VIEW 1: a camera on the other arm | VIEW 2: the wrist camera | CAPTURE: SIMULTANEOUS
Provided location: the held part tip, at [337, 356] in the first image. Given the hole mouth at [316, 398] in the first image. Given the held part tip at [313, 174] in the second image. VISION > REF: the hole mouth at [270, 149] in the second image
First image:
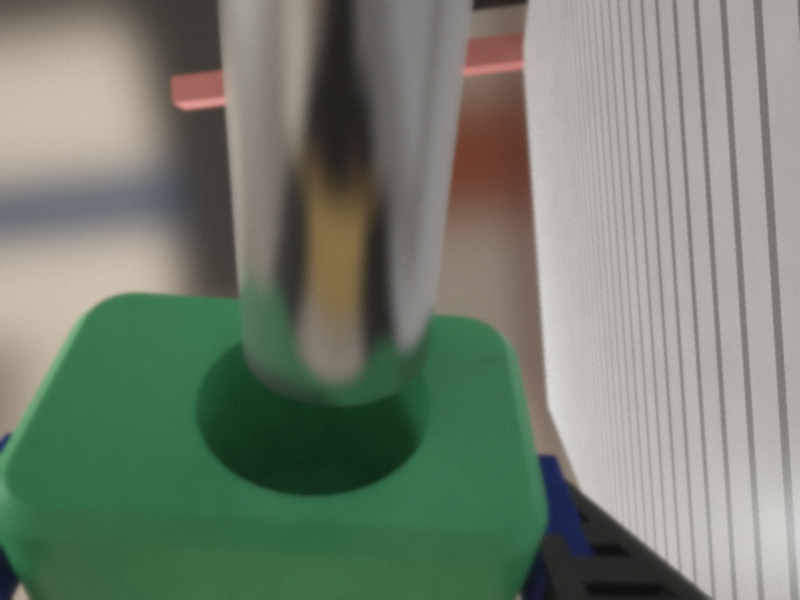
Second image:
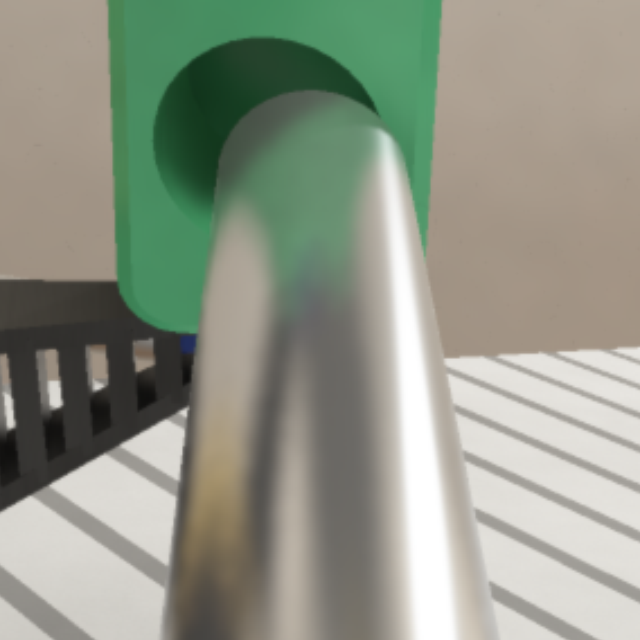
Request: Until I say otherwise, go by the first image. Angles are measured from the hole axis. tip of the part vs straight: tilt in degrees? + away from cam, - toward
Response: -4°

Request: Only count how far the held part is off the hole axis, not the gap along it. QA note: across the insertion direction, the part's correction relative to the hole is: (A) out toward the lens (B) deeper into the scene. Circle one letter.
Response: A

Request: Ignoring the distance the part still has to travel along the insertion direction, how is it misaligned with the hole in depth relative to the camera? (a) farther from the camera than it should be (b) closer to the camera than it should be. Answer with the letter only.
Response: a

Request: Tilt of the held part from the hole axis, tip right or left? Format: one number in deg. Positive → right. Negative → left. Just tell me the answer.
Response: 1
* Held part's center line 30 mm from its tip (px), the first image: [344, 68]
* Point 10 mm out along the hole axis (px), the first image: [318, 324]
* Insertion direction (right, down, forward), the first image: [-0.10, 0.77, 0.62]
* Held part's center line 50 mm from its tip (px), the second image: [321, 395]
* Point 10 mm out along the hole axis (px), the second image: [261, 184]
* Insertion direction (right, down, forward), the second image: [-0.11, -0.46, 0.88]
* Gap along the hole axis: 2 mm
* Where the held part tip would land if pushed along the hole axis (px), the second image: [314, 168]
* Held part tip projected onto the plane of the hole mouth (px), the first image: [336, 368]

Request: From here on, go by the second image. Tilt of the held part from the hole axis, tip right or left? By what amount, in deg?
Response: Left, 4°
